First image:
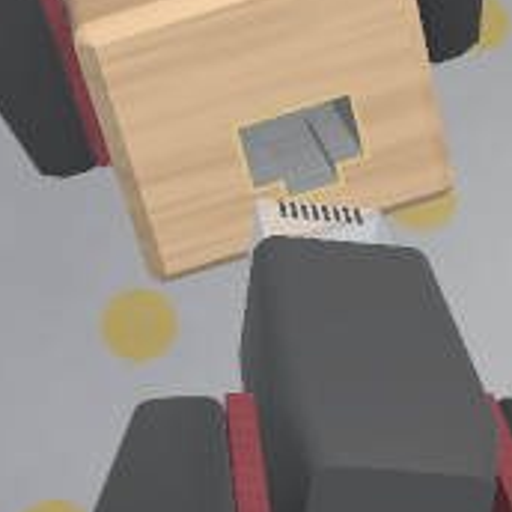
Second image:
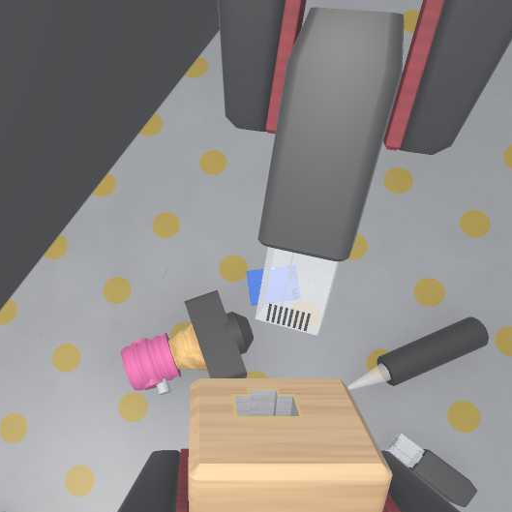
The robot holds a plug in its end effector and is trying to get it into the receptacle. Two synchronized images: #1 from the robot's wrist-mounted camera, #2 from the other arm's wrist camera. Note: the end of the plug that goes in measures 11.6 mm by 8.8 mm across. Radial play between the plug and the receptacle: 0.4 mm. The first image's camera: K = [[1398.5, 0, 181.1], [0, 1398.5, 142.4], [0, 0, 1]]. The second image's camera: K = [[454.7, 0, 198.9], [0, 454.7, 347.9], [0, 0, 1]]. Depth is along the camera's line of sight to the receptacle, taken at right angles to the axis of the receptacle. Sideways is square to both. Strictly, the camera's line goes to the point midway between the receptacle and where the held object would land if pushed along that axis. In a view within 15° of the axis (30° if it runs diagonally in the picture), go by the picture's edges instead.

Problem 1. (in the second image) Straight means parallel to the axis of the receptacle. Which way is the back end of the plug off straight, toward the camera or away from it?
Toward the camera, by 2°.
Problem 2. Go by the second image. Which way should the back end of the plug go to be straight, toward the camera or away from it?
Away from the camera, by 2°.
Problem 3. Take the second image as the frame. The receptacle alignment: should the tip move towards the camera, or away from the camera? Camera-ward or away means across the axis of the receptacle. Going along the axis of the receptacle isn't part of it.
towards
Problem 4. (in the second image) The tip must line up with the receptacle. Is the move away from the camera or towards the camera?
towards
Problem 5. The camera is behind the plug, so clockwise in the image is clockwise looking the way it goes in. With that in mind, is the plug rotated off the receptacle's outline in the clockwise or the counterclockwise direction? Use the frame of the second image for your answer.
It's rotated off in the clockwise direction.
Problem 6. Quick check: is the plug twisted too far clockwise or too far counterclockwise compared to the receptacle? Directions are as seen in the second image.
clockwise
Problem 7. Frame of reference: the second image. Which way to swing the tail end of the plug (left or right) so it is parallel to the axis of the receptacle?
left
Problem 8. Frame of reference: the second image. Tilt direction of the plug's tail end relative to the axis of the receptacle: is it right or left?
right
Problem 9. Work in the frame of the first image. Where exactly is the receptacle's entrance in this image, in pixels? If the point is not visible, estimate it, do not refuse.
(301,142)
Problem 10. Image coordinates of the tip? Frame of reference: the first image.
(312,235)
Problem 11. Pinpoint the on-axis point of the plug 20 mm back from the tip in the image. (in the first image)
(339,337)
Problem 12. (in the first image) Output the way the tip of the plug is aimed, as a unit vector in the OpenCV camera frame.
[-0.02, -0.35, 0.93]
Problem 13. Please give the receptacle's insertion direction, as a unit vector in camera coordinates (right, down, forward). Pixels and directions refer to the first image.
[-0.13, -0.38, 0.91]
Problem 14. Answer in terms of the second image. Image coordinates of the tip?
(289,320)
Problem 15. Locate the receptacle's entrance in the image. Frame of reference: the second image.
(266,405)
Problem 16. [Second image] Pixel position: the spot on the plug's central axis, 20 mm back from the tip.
(313,213)
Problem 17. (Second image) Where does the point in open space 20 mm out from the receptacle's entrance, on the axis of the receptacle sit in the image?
(273,316)
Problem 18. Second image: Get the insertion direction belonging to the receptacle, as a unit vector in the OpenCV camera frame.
[0.00, 0.88, 0.47]
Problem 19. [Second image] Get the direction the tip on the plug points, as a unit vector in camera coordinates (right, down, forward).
[-0.09, 0.85, 0.53]
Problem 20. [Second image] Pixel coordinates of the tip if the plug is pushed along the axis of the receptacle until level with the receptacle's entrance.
(280,403)
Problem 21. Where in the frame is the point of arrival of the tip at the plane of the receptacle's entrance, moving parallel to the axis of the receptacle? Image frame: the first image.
(274,157)
